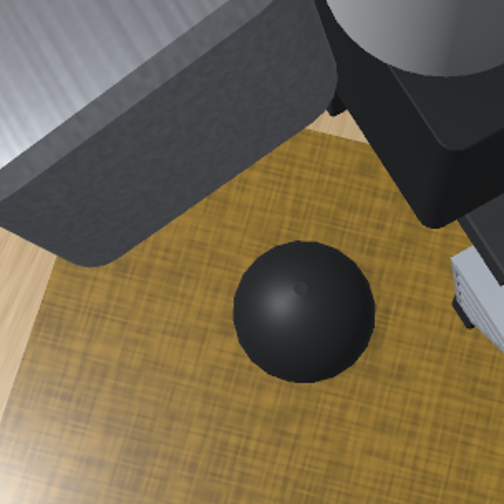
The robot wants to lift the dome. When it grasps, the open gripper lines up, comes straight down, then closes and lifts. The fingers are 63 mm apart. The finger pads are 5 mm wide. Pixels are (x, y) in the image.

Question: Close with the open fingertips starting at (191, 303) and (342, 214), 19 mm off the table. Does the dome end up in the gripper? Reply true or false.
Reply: false
